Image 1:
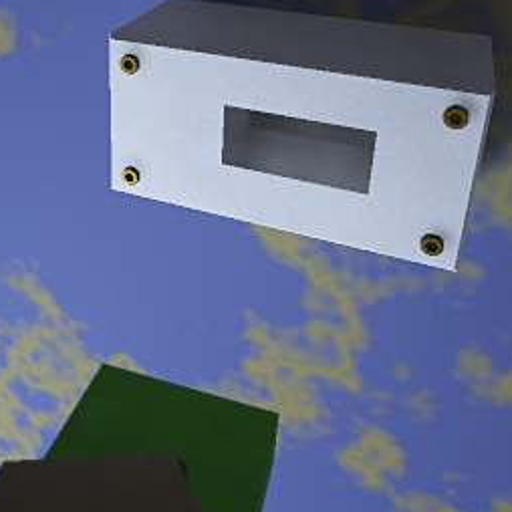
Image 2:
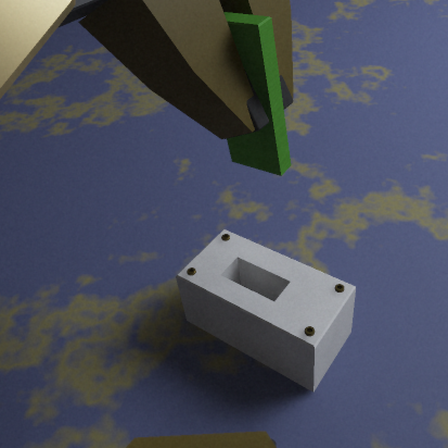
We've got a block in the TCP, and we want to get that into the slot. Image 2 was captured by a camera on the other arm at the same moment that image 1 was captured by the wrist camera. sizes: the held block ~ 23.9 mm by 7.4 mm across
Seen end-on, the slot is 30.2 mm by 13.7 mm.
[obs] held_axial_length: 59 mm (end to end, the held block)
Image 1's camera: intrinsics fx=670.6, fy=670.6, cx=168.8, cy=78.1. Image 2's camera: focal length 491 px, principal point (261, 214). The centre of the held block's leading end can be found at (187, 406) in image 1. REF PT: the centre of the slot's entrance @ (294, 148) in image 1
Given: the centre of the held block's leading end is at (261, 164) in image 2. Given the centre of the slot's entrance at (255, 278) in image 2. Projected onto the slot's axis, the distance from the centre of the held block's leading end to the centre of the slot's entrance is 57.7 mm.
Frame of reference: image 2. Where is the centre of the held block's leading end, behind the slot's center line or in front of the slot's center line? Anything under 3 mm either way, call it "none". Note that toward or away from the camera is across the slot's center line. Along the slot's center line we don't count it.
behind

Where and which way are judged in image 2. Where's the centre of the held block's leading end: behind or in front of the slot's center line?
behind

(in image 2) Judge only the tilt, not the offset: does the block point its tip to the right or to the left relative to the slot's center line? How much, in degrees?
5.3° right

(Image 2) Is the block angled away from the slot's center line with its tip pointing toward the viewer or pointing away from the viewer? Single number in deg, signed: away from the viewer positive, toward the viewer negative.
0.7
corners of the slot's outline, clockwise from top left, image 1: (224, 104), (377, 131), (368, 194), (221, 163)
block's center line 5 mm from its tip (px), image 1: (175, 435)
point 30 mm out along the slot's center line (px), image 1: (252, 227)
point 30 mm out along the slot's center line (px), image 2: (250, 231)
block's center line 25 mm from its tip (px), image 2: (251, 109)
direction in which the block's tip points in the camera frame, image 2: [0.15, 0.73, 0.66]
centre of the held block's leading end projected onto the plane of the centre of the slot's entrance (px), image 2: (268, 263)
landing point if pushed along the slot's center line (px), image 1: (289, 195)
